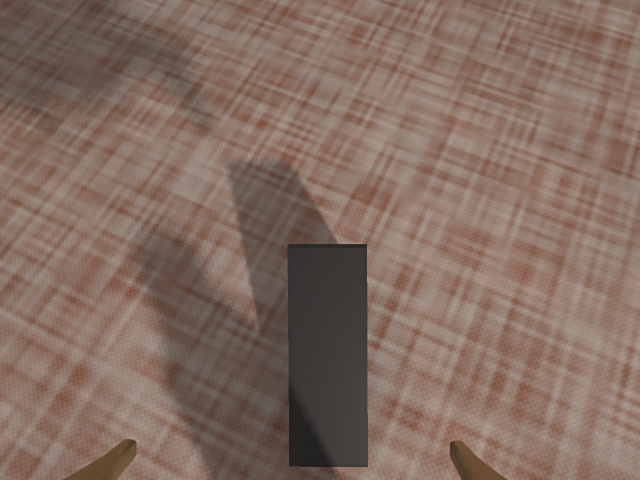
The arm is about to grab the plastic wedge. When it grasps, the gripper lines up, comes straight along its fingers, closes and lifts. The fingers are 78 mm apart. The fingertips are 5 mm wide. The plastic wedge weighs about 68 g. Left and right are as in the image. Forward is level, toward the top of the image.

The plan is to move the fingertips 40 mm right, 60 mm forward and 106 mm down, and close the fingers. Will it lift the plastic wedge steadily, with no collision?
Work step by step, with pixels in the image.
Open fingertips: (312, 331) and (475, 331)
Their height above the table: 6 mm
Way in: a finger hits the plastic wedge at (307, 350).
Answer: No.
